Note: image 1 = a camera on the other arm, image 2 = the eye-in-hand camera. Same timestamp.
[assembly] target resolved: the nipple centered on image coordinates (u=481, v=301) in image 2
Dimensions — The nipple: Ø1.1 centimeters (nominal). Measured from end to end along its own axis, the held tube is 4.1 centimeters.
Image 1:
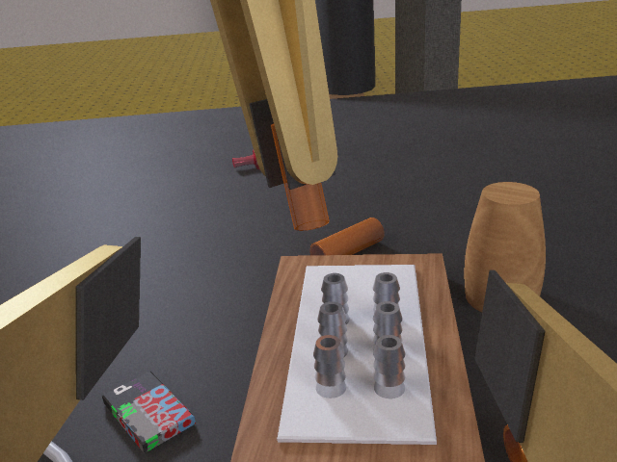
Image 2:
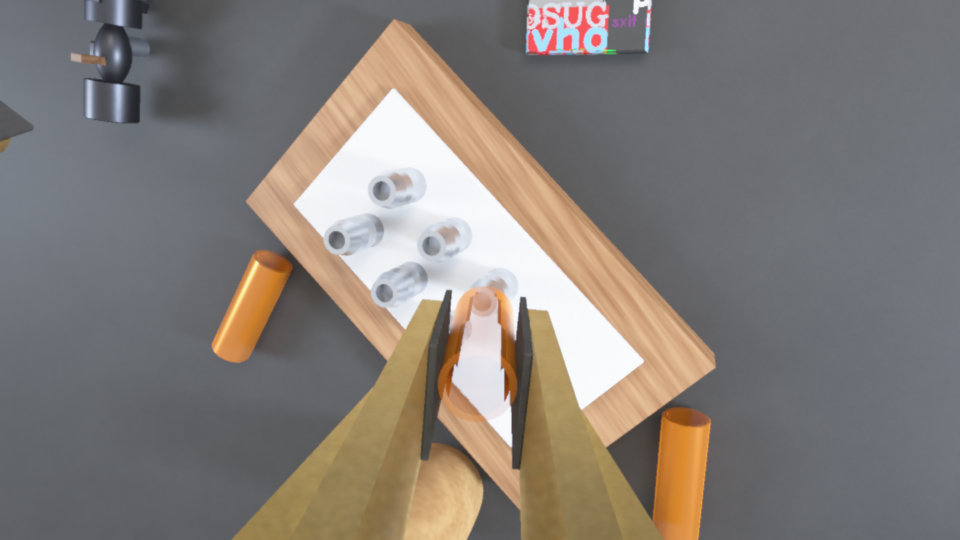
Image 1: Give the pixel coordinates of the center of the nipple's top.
[334, 278]
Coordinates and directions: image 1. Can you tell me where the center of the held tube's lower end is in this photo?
[311, 225]
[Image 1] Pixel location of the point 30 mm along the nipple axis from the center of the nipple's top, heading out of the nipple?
[330, 211]
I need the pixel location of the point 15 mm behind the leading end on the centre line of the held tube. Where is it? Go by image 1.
[303, 188]
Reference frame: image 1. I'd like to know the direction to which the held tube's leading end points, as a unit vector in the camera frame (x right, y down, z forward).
[0.21, 0.95, 0.25]
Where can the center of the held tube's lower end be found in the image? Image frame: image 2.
[484, 314]
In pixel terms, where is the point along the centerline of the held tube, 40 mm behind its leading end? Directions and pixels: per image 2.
[477, 383]
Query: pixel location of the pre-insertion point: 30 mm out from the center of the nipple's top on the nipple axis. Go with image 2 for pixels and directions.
[444, 333]
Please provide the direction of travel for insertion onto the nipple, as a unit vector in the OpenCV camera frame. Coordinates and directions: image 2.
[0.29, -0.20, 0.93]
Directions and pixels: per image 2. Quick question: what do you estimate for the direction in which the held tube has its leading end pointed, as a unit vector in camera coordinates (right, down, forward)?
[0.04, -0.24, 0.97]
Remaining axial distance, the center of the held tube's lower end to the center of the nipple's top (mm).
23 mm
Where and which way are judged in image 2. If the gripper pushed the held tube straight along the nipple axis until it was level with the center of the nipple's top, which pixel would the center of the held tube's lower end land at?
[508, 291]
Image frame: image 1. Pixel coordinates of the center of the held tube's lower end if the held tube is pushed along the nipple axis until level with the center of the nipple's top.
[315, 275]
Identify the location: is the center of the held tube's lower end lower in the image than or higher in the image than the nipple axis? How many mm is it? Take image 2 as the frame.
higher, 3 mm
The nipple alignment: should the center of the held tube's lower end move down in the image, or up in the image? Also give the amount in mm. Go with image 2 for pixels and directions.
down, 3 mm
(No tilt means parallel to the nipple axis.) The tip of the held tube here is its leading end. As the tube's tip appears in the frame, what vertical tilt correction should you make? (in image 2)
Tip tilted down
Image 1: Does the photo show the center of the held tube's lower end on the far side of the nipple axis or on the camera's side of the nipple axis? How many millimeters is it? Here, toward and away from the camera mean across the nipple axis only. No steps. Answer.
far side, 4 mm
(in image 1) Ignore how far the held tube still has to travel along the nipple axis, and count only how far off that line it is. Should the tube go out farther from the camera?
No
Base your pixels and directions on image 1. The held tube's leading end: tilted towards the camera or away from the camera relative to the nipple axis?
towards
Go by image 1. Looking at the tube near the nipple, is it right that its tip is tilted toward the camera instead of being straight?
Yes
